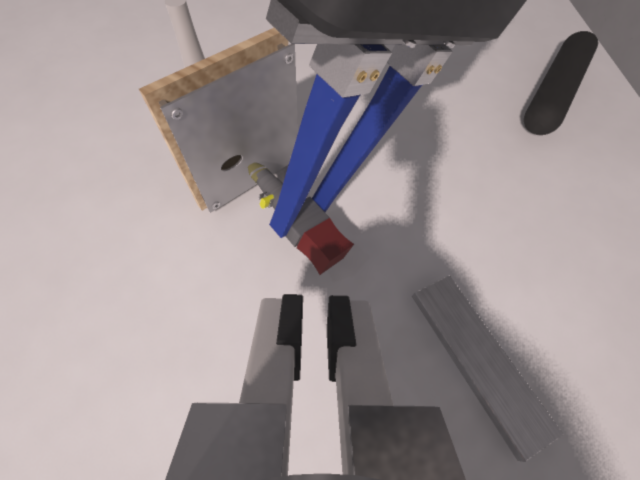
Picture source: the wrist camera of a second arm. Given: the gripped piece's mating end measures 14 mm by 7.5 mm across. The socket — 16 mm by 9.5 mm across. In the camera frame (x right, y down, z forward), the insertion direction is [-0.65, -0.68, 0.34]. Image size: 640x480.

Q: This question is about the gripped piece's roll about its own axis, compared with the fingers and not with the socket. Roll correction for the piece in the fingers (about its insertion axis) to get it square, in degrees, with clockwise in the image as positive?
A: 6°

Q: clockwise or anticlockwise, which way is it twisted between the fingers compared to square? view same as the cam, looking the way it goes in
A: anticlockwise

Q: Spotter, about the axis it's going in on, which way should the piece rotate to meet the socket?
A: Counterclockwise

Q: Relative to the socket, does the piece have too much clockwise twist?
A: Yes.

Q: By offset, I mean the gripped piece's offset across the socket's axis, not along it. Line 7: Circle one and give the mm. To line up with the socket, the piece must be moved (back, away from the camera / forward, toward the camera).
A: Forward, toward the camera, 9.1 mm

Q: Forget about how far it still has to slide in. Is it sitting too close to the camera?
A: No

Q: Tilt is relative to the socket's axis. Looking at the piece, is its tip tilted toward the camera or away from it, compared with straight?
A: toward

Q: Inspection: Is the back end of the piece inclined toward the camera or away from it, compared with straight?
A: The back end is inclined 6° away from the camera.
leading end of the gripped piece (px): [252, 165]
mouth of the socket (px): [232, 163]
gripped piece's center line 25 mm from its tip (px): [276, 191]
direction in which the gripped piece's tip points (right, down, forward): [-0.65, -0.73, 0.23]
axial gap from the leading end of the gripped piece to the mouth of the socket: 5.2 mm
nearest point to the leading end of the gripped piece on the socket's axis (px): [236, 168]
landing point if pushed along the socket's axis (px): [248, 160]
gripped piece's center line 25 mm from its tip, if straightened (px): [275, 189]
